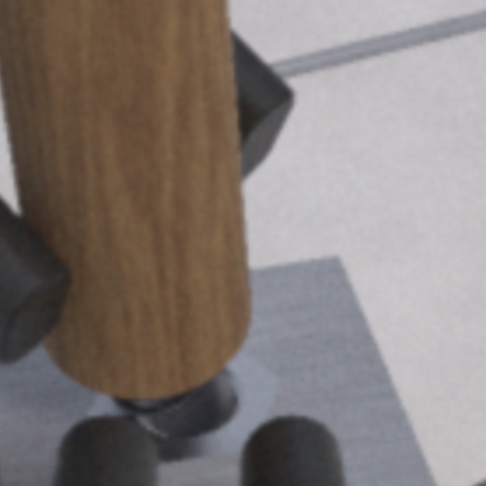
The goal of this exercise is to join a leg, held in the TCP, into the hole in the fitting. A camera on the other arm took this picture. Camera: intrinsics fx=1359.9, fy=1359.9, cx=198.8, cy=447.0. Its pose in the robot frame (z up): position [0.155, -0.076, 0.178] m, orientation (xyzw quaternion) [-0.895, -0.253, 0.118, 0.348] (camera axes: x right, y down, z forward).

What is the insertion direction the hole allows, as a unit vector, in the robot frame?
[0.00, 0.00, -1.00]

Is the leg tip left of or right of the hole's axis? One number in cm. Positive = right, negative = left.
-0.53

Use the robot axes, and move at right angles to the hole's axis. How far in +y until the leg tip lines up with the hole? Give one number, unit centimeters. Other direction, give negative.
0.31

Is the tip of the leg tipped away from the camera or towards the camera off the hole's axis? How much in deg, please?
Away, 11.1°

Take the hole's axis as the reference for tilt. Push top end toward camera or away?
away

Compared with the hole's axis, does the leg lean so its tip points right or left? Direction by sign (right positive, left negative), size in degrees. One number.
1.0

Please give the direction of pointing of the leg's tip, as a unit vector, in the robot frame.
[-0.10, 0.17, -0.98]

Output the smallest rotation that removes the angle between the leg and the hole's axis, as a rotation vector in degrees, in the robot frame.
[-10, -6, 0]

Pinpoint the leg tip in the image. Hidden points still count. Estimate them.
[152, 379]

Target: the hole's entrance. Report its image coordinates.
[186, 396]

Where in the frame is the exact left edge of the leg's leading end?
[108, 382]

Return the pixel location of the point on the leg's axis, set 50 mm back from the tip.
[126, 160]

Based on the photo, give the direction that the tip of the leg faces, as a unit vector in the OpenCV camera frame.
[0.04, 0.53, 0.85]

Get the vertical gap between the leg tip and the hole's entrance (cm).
0.44 cm

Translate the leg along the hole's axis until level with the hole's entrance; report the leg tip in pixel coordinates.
[154, 398]
